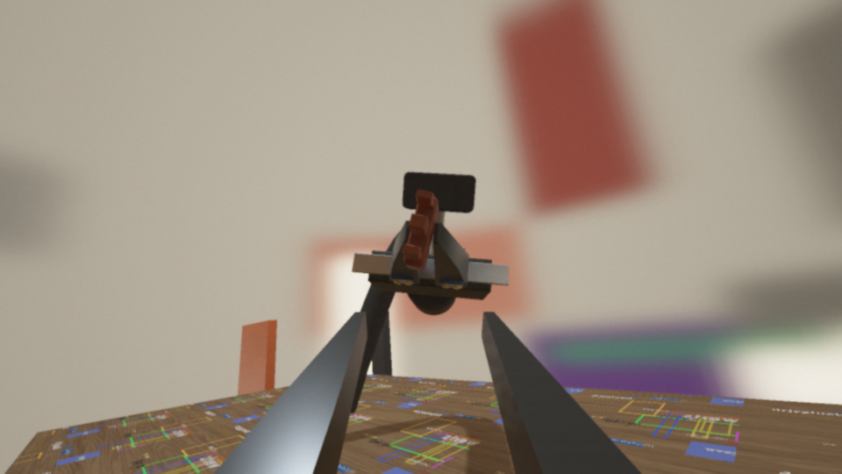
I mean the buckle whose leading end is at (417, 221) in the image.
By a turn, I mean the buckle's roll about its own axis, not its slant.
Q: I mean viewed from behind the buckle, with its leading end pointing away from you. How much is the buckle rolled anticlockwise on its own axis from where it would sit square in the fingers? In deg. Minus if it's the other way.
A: 8
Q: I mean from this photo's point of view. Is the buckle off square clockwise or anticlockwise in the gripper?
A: Clockwise
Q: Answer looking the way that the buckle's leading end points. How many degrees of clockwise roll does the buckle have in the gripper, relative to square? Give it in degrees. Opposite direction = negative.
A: -8
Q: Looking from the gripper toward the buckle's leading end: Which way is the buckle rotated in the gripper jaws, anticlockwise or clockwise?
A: Anticlockwise
